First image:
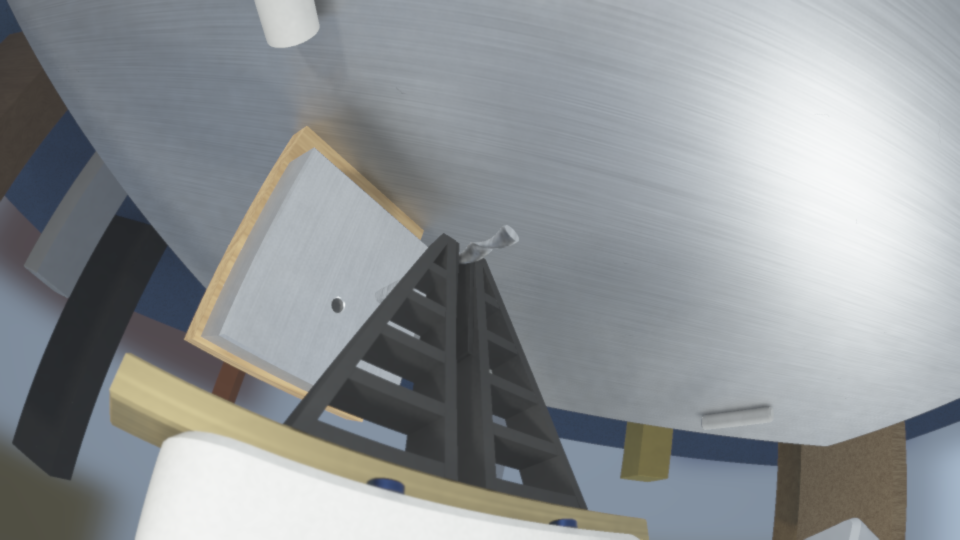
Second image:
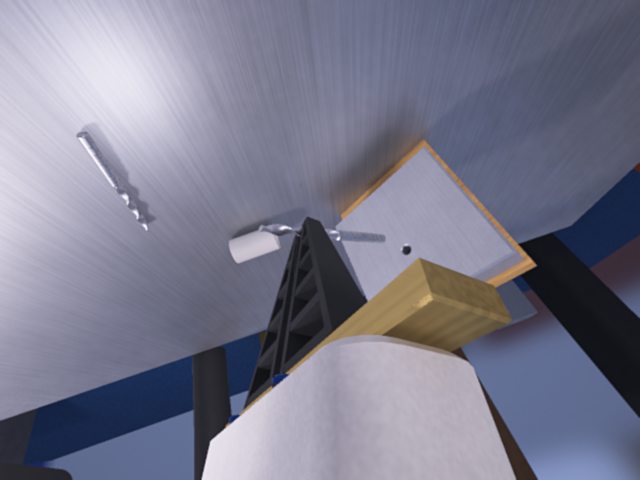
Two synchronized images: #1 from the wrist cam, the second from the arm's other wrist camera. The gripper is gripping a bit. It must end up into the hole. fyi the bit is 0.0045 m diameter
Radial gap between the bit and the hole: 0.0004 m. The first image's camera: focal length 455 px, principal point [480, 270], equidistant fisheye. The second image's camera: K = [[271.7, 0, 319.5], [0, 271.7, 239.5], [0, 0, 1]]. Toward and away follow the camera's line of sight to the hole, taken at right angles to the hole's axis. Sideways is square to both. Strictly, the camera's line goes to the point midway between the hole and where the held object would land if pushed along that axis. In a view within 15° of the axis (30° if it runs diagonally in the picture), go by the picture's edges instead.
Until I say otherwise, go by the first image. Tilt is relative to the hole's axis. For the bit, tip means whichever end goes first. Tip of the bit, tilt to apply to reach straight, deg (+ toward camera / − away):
13°
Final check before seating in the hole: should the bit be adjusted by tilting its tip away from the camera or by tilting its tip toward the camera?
It should be adjusted by tilting its tip 13° toward the camera.
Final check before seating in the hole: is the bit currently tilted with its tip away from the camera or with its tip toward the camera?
It is tilted with its tip 13° away from the camera.
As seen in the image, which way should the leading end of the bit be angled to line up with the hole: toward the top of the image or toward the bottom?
top
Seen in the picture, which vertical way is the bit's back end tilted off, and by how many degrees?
Up, 8°
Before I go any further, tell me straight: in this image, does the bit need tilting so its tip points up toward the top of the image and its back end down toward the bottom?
Yes
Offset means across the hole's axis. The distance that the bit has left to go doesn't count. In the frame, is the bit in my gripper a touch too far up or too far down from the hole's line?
up
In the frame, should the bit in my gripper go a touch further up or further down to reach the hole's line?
down
